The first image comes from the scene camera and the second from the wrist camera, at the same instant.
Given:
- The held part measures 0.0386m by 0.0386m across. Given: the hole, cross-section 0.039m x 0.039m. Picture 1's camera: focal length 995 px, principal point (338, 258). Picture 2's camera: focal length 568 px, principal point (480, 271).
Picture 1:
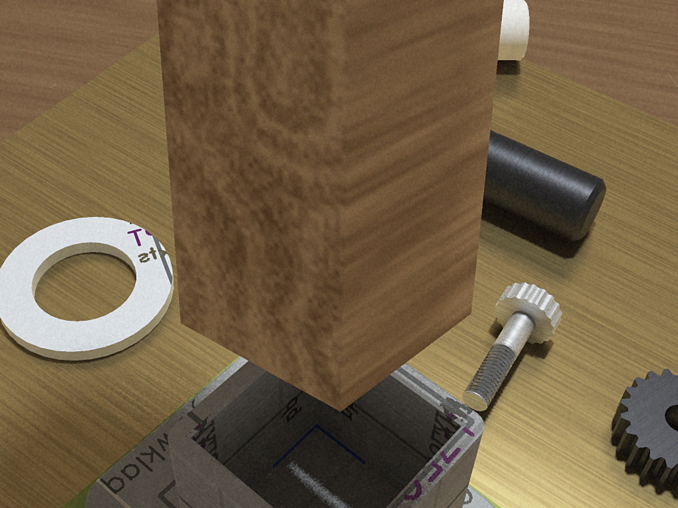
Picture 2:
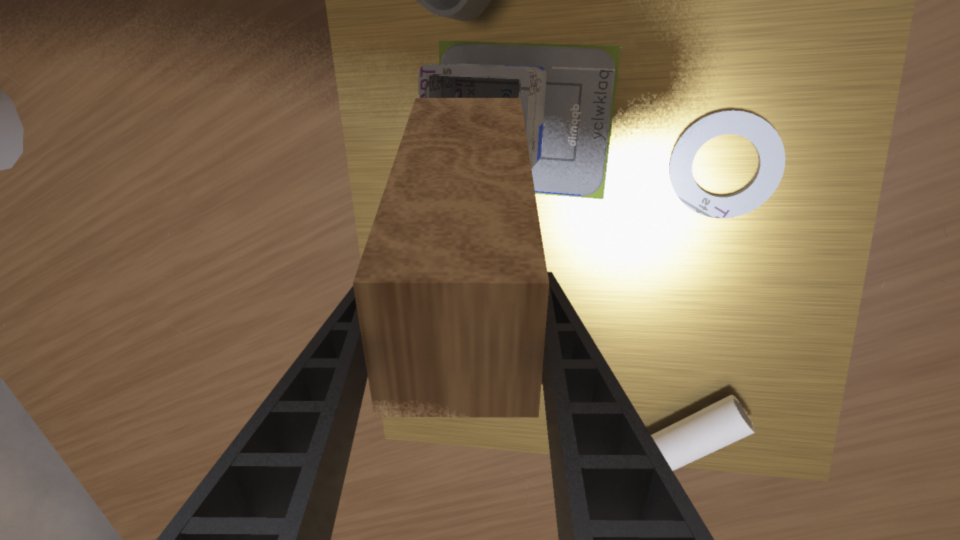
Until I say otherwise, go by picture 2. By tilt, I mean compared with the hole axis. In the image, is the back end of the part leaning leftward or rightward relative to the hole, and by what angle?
Rightward, 12°

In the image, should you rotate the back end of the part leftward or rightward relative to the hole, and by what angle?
Leftward, 12°

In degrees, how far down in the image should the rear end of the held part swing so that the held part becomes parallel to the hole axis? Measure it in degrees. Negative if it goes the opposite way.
-14

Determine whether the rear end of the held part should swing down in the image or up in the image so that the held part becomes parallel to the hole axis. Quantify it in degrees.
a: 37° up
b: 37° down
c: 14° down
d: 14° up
d

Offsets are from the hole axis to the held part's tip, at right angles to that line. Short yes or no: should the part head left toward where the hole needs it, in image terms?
Yes

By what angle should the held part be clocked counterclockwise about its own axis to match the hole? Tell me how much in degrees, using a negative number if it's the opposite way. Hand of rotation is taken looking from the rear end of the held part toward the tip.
-1

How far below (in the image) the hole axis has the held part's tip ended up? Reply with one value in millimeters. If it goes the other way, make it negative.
+5.6

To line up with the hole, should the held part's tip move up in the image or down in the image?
Up
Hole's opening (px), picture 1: (327, 430)
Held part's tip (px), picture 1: (327, 318)
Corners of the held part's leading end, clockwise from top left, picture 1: (180, 323), (317, 245), (471, 313), (340, 411)
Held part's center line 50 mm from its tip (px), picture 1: (331, 62)
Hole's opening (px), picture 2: (471, 125)
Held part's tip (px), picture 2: (468, 148)
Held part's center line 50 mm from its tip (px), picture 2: (464, 208)
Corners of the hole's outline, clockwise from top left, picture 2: (428, 75), (519, 79), (514, 174), (428, 167)
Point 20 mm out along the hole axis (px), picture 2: (459, 130)
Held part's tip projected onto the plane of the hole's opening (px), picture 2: (484, 139)
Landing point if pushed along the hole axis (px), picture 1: (324, 397)

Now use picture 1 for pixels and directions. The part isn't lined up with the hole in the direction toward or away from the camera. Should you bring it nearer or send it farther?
Nearer

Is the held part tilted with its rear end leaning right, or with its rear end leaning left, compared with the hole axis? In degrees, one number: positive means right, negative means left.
-1
